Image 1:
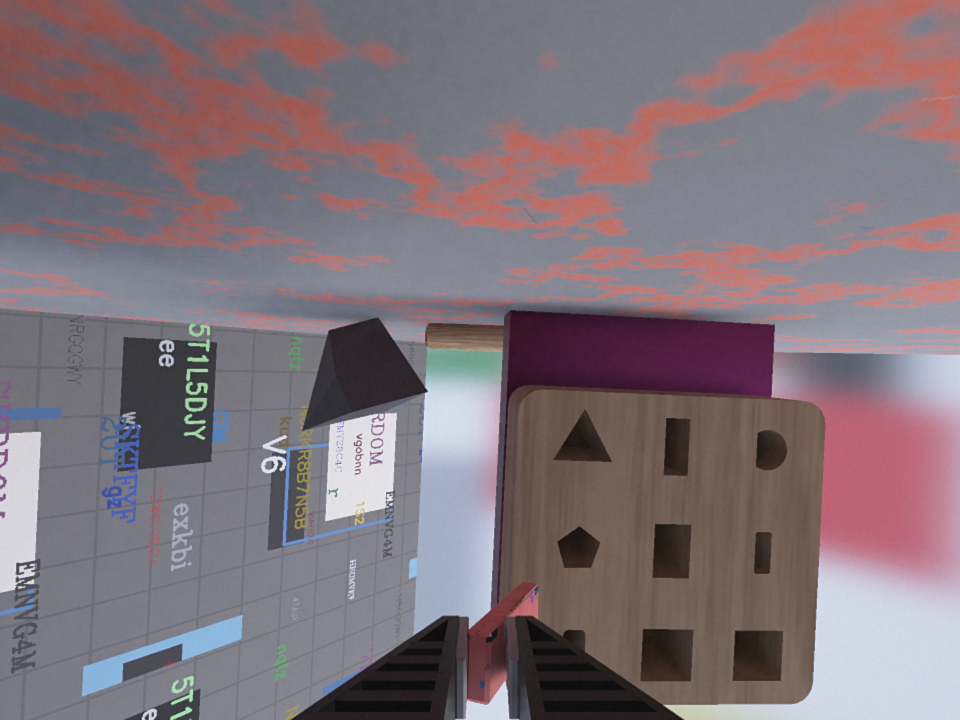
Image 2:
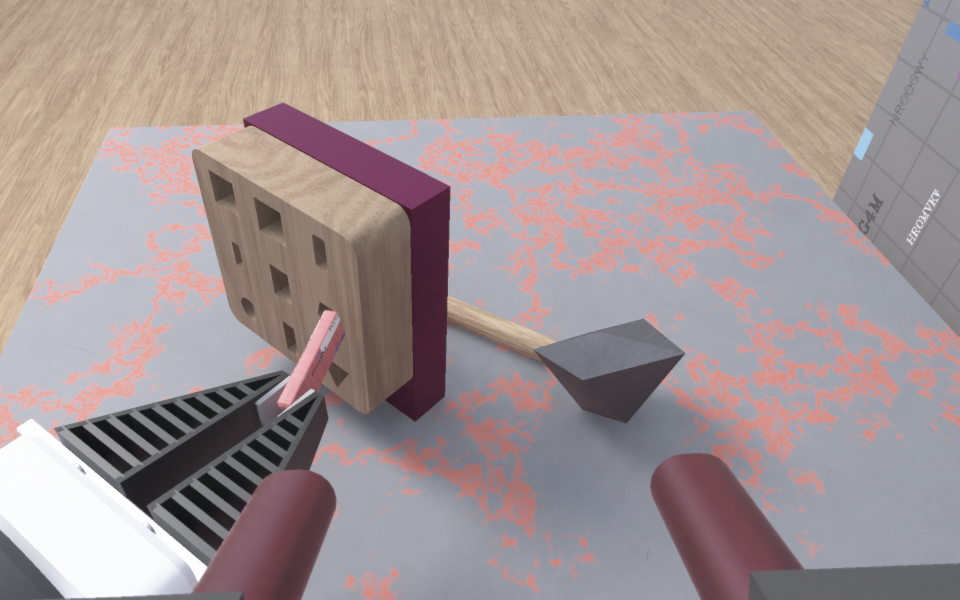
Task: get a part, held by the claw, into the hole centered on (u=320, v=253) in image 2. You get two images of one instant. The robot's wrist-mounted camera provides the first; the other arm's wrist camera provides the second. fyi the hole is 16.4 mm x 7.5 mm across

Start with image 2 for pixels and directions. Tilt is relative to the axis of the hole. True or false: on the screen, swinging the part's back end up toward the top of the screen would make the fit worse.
False

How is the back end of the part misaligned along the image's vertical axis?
Tilted down

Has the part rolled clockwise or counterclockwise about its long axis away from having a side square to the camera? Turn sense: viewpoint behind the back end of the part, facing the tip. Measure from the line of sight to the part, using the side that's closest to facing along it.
counterclockwise

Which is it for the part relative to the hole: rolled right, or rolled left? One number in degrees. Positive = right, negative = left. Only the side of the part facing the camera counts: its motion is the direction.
-3

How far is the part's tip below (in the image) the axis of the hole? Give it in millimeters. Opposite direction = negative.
26.0

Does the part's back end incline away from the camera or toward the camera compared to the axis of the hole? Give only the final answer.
toward

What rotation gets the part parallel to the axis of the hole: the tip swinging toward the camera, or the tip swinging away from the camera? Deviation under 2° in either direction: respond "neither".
toward
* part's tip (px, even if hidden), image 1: [529, 607]
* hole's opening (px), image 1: [573, 654]
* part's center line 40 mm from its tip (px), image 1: [484, 659]
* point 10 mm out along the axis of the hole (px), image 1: [581, 675]
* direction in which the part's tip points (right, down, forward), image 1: [0.34, 0.18, 0.92]
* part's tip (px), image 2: [335, 321]
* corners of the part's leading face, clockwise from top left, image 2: [327, 310], [336, 311], [343, 331], [335, 330]
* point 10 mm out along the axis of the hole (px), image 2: [300, 265]
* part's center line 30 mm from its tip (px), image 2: [305, 382]
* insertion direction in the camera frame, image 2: [0.63, -0.49, 0.60]
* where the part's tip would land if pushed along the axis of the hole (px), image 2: [352, 309]
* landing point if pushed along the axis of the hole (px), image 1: [525, 593]

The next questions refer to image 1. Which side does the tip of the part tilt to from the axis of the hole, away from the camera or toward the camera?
away

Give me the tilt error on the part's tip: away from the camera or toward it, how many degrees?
Away from the camera, 19°

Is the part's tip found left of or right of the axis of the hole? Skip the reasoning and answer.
left

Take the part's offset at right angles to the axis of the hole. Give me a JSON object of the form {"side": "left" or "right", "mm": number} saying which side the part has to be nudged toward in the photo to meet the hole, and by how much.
{"side": "right", "mm": 8.0}

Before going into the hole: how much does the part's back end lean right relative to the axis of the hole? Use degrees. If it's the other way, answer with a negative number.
-18

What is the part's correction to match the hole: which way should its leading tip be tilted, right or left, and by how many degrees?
Left, 18 degrees
